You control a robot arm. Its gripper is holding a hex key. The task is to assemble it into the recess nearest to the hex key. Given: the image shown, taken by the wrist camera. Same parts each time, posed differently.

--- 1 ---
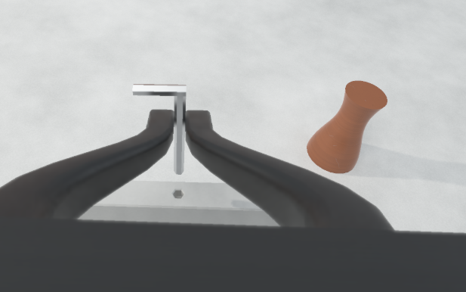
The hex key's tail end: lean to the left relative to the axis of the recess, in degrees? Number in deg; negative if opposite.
0.1
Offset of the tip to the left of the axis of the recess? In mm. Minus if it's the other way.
0
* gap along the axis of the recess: 14 mm

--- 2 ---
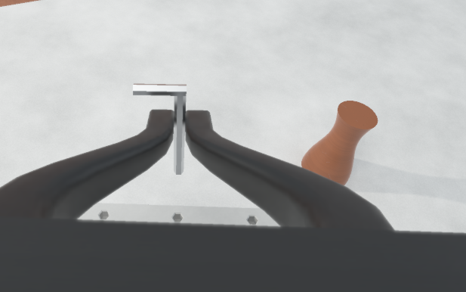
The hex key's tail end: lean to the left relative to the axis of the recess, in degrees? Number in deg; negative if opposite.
0.0
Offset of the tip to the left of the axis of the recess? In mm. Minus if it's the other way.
0
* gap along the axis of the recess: 29 mm
